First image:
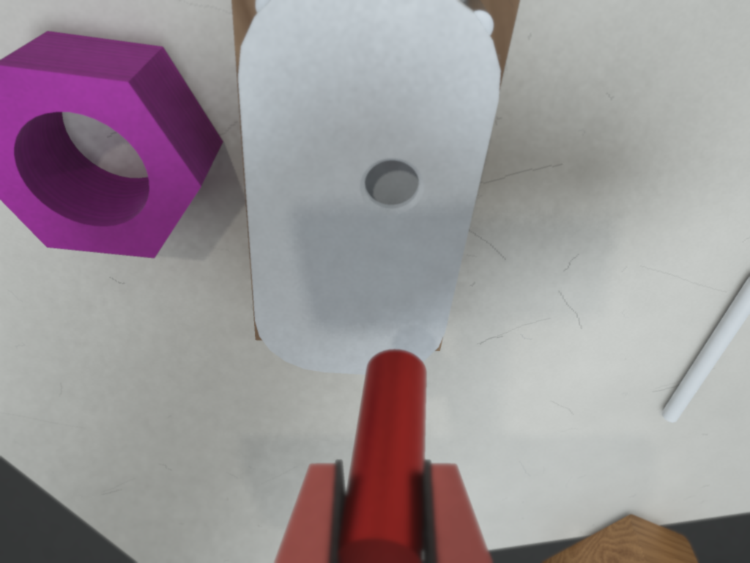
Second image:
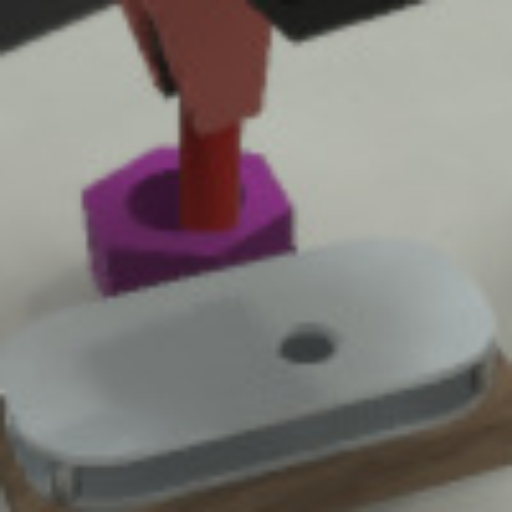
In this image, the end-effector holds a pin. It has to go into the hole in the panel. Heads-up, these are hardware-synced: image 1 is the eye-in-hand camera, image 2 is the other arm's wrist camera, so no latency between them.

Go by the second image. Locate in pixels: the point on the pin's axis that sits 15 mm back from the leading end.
(210, 136)
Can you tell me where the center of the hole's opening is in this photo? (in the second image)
(307, 343)
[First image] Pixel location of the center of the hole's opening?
(391, 187)
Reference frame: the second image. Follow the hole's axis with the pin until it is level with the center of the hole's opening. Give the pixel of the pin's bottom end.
(221, 371)
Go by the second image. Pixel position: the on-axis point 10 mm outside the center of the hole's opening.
(305, 297)
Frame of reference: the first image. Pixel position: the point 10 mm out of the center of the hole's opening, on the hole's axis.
(393, 215)
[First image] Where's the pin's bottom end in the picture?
(396, 372)
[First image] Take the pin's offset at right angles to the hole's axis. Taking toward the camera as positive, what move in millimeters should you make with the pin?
17 mm
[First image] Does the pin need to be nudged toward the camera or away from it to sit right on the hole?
Toward it
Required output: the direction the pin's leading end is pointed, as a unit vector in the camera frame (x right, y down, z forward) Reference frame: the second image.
[-0.04, 0.81, 0.58]
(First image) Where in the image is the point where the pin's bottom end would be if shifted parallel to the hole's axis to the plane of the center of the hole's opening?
(392, 257)
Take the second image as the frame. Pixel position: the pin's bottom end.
(209, 220)
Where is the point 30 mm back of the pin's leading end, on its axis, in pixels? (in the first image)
(380, 542)
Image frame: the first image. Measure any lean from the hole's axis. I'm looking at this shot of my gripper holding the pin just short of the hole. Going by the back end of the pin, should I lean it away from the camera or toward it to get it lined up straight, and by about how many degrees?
Away from the camera, 8°
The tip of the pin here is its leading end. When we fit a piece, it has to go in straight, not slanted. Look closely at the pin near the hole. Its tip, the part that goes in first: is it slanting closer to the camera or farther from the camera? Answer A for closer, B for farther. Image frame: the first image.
B
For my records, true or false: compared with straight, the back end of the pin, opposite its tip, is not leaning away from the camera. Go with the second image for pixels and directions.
False
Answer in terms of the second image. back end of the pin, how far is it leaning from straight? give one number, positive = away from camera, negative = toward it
+8°
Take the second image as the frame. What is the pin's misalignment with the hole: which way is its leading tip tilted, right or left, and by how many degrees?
Left, 5 degrees
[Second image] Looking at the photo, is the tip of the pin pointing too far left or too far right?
It's pointing too far left.
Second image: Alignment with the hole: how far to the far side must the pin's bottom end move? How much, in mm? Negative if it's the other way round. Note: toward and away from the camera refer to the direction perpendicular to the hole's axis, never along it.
7
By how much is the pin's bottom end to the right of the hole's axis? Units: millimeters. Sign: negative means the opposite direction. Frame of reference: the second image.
-15
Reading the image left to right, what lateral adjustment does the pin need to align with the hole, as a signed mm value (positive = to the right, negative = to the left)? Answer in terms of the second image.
+15 mm
